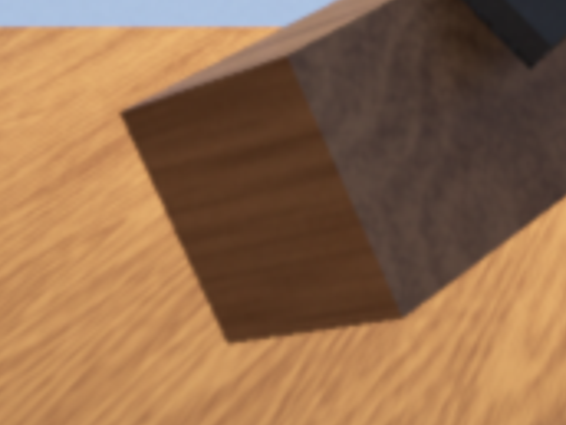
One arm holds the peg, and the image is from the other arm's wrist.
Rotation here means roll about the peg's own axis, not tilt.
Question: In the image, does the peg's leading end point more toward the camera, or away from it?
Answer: toward

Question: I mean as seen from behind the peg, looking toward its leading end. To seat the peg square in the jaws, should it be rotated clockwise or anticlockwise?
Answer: clockwise

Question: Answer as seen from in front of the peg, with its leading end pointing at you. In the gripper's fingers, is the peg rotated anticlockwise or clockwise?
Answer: clockwise
